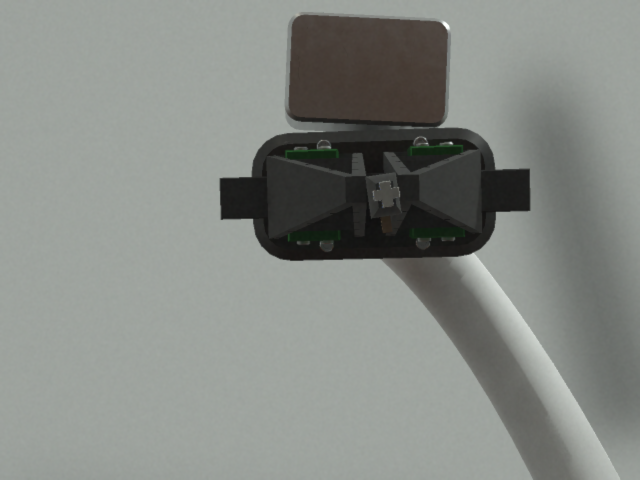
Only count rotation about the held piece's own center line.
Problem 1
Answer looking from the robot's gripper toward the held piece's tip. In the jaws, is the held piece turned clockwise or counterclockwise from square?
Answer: clockwise
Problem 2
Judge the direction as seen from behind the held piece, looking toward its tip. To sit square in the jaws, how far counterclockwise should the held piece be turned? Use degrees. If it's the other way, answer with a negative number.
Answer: +7
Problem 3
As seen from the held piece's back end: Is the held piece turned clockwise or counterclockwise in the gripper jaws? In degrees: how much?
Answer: 7 degrees clockwise
